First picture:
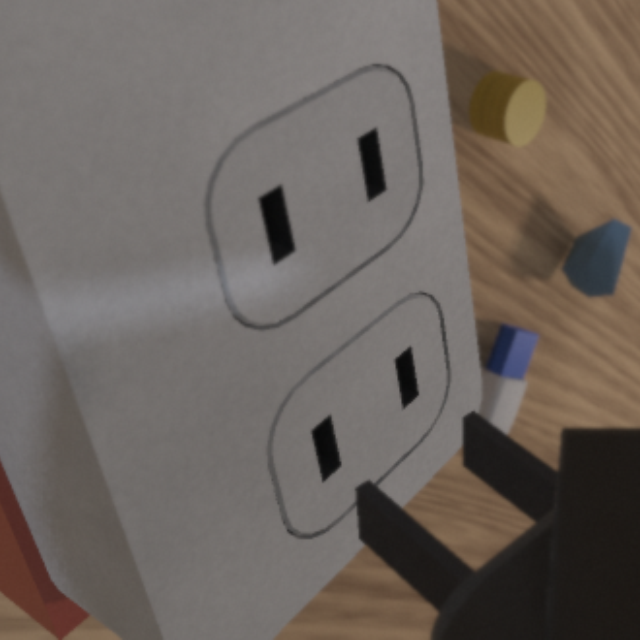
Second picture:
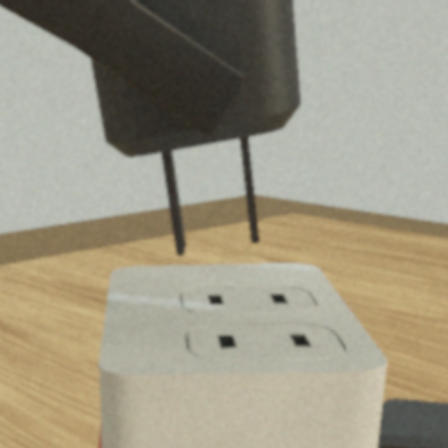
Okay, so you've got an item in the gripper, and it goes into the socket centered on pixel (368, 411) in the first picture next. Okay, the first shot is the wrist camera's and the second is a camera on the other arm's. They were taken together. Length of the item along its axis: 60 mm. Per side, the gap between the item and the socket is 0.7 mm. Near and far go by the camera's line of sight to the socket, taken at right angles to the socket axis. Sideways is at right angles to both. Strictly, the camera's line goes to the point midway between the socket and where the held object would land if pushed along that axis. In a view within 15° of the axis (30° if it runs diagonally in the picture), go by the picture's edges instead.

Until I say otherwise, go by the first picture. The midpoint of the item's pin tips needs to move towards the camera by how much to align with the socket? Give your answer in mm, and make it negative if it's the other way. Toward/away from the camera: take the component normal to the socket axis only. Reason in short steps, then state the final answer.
The first picture: tip at [415, 470], socket at [368, 411]
The second picture: tip at [218, 245], socket at [263, 340]
Let g be the gap along the axis, d the offset away from the first picture's camera, and s the offset downward in the first picture
s ≈ 3.0 mm
In the first picture it looks 6.6 mm out along the axis: 0.82 g + 0.58 d - 0.01 s = 6.6
In the second picture it looks 15.9 mm out along the axis: 0.96 g - 0.22 d - 0.19 s = 15.9
Solving: g = 14.9 mm, d = -9.7 mm
Answer: -9.7
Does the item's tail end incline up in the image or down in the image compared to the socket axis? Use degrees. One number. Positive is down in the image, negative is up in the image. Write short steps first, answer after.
Tip at [415, 470]
10 mm back along its center line: [486, 528]
If it were straight, that would be at [498, 513]
The difference has a component of 18.2 px down in the image
At about 11.84 px/mm, that's 18.2 / 11.84 = 1.5 mm
Its tail end leans asin(1.5 / 10) = 9° that way, so its tip points up in the image
Answer: 9
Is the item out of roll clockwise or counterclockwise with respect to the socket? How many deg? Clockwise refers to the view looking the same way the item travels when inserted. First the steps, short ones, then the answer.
Across its tip, its midline runs from [354, 511] to [471, 432]
Matched to the socket, that would run from [355, 516] to [471, 428]
So it's rolled about 5° clockwise
Answer: clockwise, 5°
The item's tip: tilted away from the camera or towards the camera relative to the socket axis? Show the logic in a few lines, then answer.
Tip at [415, 470]
10 mm back along its center line: [486, 528]
If it were straight, that would be at [498, 513]
The difference has a component of 2.8 px towards the camera
At about 5.03 px/mm, that's 2.8 / 5.03 = 0.6 mm
Its tail end leans asin(0.6 / 10) = 3° that way, so its tip points away from the camera
Answer: away
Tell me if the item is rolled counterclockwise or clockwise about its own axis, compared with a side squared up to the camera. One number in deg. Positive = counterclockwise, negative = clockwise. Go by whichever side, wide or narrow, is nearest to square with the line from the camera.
-32
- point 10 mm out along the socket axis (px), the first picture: [436, 446]
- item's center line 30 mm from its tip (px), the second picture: [193, 52]
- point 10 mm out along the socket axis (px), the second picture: [266, 282]
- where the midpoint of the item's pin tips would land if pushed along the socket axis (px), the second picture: [216, 331]
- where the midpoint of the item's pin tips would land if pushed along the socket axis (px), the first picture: [306, 413]
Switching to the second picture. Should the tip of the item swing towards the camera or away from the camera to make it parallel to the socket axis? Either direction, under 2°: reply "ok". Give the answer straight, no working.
towards
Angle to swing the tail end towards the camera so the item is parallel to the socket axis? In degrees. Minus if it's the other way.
-3
